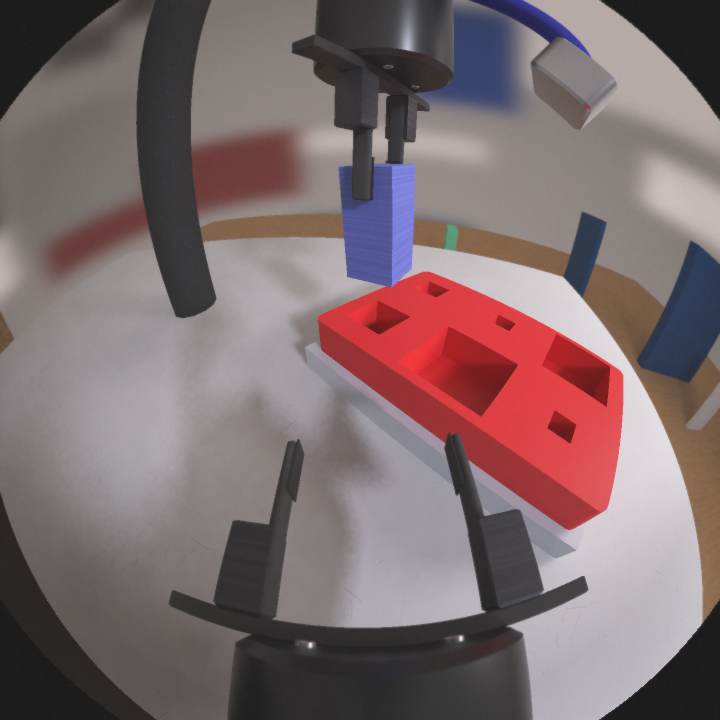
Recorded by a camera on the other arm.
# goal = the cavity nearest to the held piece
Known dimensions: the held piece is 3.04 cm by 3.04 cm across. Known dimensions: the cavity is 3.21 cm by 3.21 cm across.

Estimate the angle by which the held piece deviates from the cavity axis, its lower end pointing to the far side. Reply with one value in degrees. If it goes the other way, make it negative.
+3
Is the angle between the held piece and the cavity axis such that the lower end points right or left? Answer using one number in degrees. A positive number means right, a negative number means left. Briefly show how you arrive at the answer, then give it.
Lower end at [380, 272]
50 mm back along its center line: [379, 194]
If it were straight, that would be at [383, 194]
The difference has a component of 4.3 px left
At about 1.79 px/mm, that's 4.3 / 1.79 = 2.4 mm
Its back end leans asin(2.4 / 50) = 3° that way, so its lower end points right
So: +3
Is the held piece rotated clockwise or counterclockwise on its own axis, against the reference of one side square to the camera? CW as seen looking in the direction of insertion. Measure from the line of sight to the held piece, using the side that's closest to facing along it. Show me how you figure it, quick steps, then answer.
Across its lower end, its midline runs from [359, 268] to [402, 277]
Square to the camera, that would run from [356, 272] to [404, 272]
So it's rolled about 28° clockwise
So: Clockwise
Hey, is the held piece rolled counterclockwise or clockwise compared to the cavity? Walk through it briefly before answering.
Across its lower end, its midline runs from [359, 268] to [402, 277]
Matched to the cavity, that would run from [363, 266] to [398, 279]
So it's rolled about 15° counterclockwise
So: Counterclockwise
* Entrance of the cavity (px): [378, 315]
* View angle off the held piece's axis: 64°
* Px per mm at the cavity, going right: 1.4
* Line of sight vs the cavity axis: 59°
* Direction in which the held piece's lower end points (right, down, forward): [0.05, 0.72, 0.70]
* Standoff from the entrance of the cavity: 32.4 mm
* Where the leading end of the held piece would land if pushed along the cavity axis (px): [378, 315]
